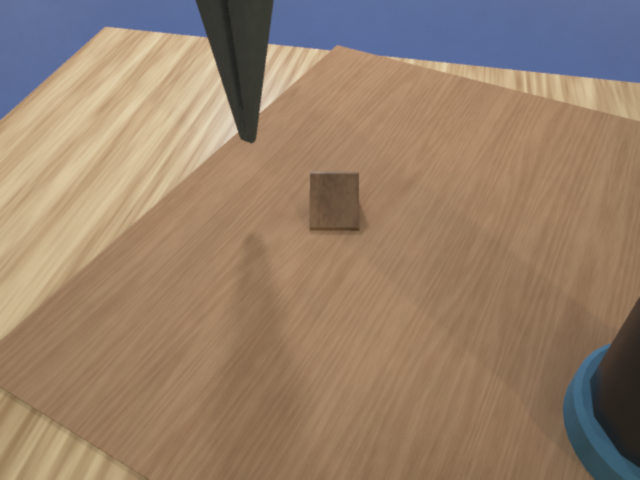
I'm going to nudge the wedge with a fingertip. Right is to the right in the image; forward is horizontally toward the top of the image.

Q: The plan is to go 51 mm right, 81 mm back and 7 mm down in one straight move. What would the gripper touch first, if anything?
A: Nothing
